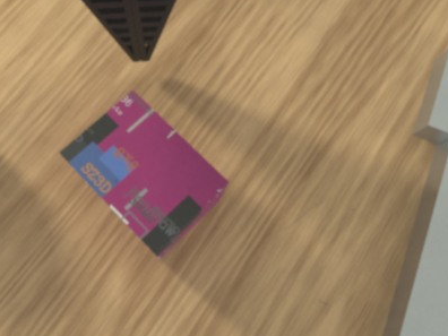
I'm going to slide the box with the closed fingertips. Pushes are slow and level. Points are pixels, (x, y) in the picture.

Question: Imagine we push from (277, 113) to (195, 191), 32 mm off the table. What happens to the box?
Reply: It slides, and turns clockwise by about 20° (seen from above).
